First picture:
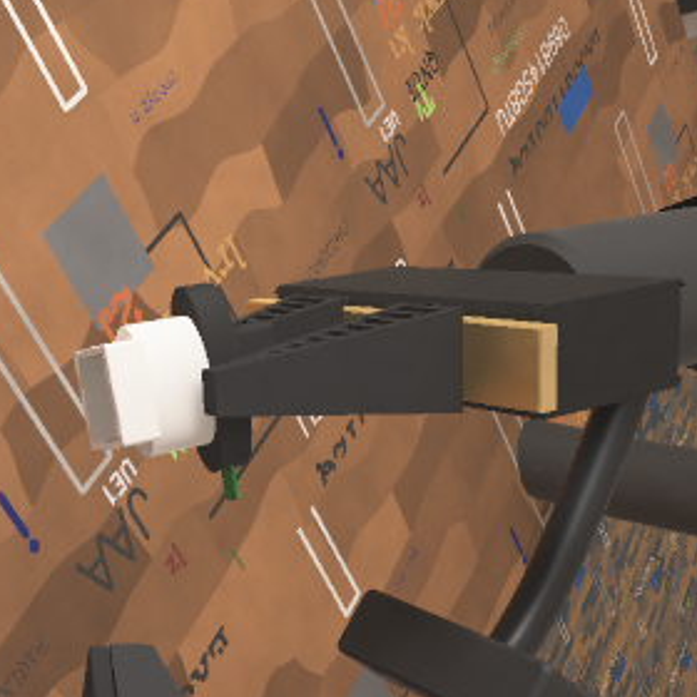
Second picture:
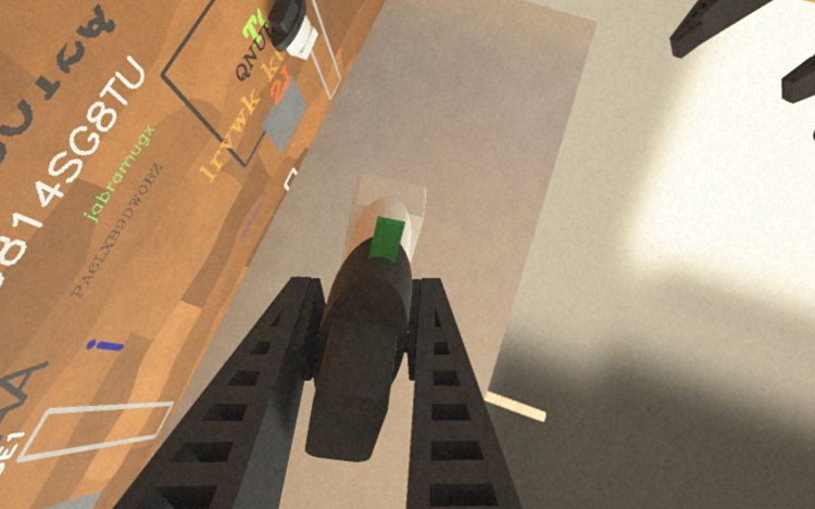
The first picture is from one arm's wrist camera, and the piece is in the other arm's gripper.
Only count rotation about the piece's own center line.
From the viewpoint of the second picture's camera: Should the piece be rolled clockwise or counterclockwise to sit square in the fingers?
counterclockwise
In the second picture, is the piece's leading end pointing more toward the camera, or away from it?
away
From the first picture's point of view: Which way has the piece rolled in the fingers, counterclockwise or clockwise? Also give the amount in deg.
13° counterclockwise
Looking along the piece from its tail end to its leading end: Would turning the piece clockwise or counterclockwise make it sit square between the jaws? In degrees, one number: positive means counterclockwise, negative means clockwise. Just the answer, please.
+13
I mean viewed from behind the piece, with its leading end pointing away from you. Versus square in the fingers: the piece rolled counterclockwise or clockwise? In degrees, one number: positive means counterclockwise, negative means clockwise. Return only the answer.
-13
